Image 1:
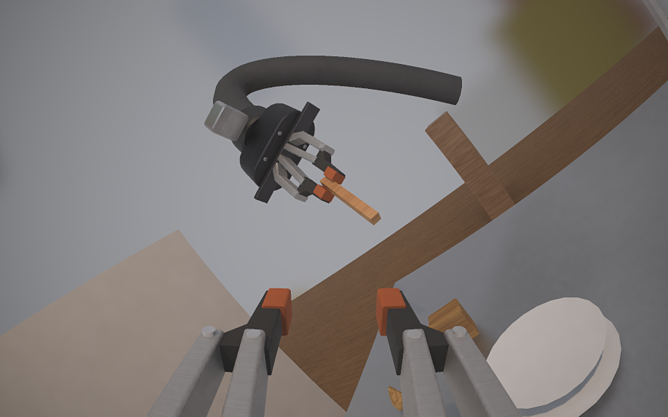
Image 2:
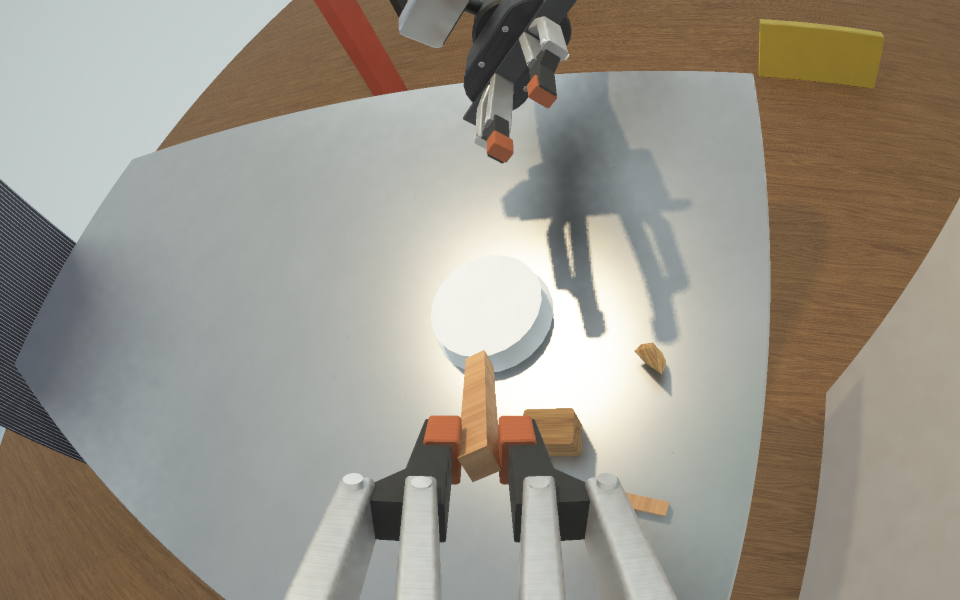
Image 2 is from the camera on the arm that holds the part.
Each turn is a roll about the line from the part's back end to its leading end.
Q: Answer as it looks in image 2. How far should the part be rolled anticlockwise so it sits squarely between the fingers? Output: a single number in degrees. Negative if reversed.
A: -27
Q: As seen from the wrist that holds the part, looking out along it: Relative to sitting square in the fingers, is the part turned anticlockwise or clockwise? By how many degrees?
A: 27° anticlockwise
